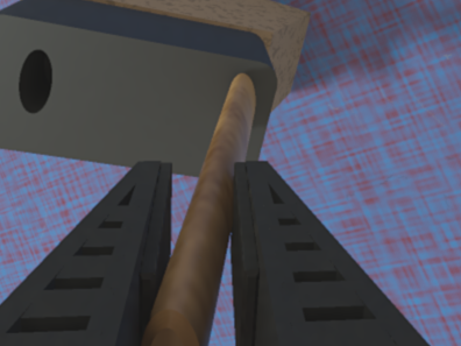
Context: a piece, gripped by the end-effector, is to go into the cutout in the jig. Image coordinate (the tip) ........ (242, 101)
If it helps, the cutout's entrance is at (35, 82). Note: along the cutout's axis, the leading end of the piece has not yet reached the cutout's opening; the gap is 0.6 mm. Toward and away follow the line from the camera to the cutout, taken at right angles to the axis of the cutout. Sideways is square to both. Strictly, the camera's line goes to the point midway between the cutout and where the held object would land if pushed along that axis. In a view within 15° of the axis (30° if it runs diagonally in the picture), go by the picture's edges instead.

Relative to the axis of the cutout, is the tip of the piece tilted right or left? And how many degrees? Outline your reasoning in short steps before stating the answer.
Tip at (242, 101)
50 mm back along its center line: (193, 284)
If it were straight, that would be at (269, 278)
The difference has a component of 65.2 px left
At about 7.53 px/mm, that's 65.2 / 7.53 = 8.7 mm
Its tail end leans asin(8.7 / 50) = 10° that way, so its tip points right
=> Right, 10°

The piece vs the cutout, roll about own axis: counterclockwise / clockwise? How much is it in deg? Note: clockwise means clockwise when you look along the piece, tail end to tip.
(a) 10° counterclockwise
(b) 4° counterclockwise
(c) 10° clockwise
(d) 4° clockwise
a

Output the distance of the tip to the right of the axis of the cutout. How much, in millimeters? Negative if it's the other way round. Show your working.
Tip at (242, 101), cutout at (35, 82)
Gap along the axis ≈ 0.6 mm
Pushed straight in, it lands at (241, 100)
Its miss has a component of 199.2 px right
Scale that way ≈ 4.24 px/mm
Offset = 199.2 / 4.24 = 47.0 mm
=> 47.0

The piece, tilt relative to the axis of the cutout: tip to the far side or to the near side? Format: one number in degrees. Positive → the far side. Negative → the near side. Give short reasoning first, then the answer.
Tip at (242, 101)
50 mm back along its center line: (193, 284)
If it were straight, that would be at (269, 278)
The difference has a component of 31.9 px to the far side
At about 6.86 px/mm, that's 31.9 / 6.86 = 4.7 mm
Its tail end leans asin(4.7 / 50) = 5° that way, so its tip points to the near side
=> -5

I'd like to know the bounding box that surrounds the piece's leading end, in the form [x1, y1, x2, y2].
[232, 76, 251, 125]
